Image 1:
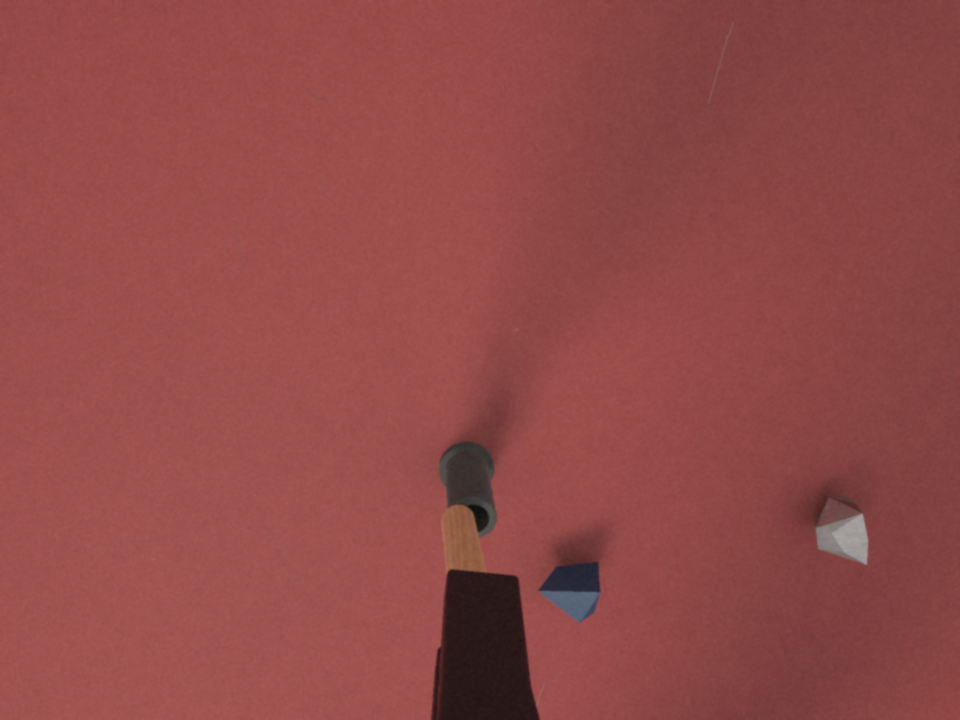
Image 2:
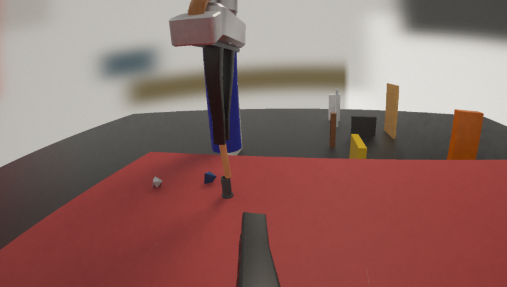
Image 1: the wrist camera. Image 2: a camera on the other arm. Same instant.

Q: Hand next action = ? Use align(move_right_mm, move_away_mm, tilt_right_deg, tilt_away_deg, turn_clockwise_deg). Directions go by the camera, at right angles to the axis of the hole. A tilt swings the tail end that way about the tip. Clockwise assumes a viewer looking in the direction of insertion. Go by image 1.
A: align(4.3, 1.0, -2, 10, 0)
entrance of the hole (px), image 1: (472, 519)
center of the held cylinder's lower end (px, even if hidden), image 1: (457, 519)
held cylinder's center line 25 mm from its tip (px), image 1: (464, 558)
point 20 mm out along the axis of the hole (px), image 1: (477, 560)
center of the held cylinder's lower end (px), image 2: (228, 176)
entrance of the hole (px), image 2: (225, 177)
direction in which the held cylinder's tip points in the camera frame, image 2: [0.09, 0.88, 0.46]
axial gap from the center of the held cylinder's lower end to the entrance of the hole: 1 mm
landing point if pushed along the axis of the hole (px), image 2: (228, 177)
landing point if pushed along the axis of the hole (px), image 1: (457, 517)

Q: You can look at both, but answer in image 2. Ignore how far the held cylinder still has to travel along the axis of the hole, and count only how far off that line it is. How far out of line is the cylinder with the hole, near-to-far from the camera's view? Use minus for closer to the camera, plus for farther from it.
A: -2 mm

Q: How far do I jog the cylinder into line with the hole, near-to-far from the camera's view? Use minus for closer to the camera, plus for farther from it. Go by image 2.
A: +2 mm
